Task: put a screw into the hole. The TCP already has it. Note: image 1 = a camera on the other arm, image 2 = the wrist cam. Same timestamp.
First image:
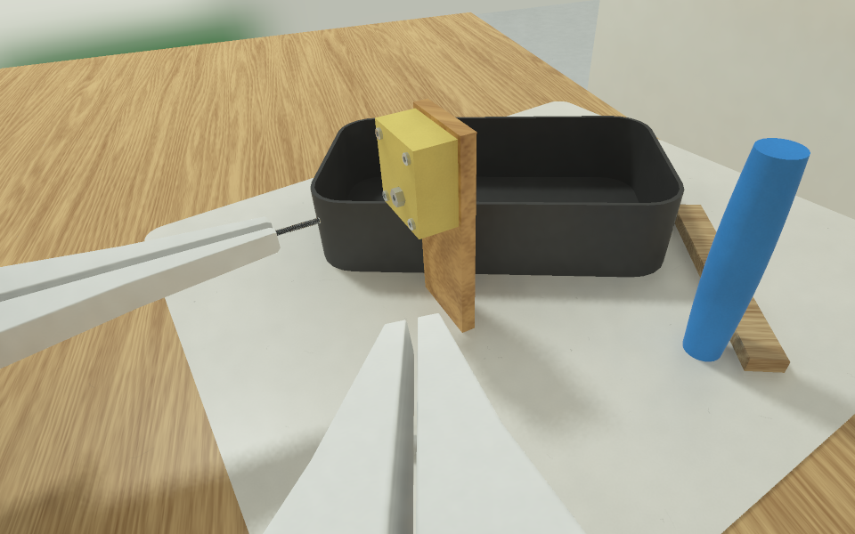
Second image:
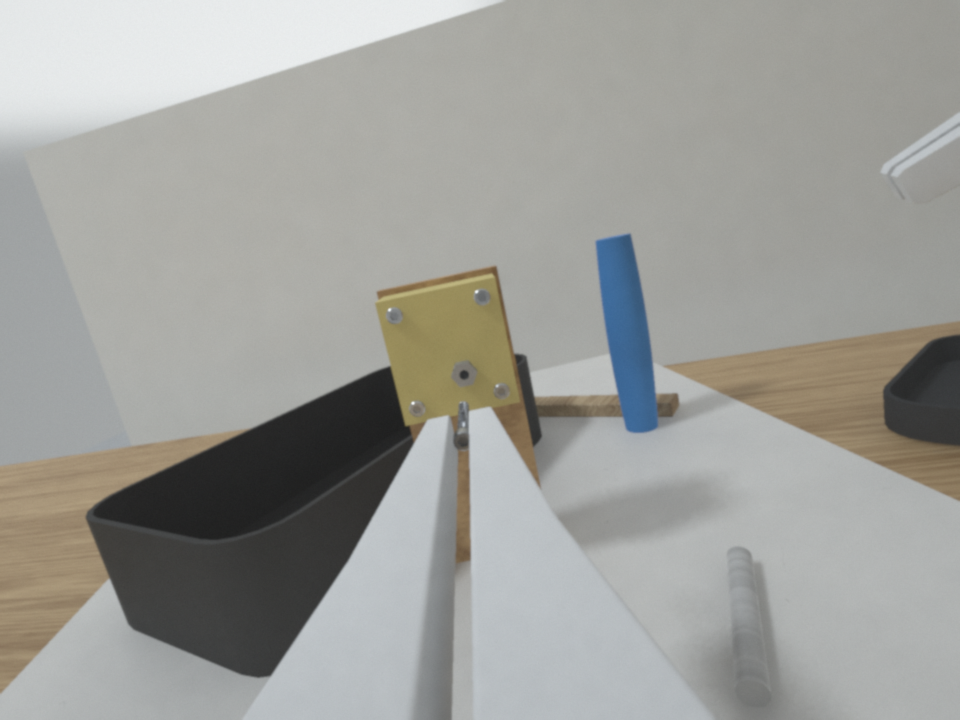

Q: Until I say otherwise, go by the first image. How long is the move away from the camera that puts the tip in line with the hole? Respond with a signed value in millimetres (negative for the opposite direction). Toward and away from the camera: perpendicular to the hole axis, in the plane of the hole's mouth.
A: 0
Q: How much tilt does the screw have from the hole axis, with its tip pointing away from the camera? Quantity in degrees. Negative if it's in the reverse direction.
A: 0.0
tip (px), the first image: (319, 220)
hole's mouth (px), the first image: (394, 198)
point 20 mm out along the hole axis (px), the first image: (353, 210)
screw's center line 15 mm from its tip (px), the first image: (286, 230)
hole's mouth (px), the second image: (464, 374)
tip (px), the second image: (463, 406)
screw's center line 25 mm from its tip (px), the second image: (463, 438)
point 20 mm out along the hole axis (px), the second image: (464, 390)
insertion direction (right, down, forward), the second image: [-0.02, -0.21, 0.98]
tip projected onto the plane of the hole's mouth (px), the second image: (464, 374)
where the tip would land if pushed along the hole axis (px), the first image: (394, 198)
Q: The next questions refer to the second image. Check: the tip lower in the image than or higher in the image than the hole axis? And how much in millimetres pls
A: 0 mm
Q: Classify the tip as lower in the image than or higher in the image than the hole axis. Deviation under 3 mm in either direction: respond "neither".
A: neither
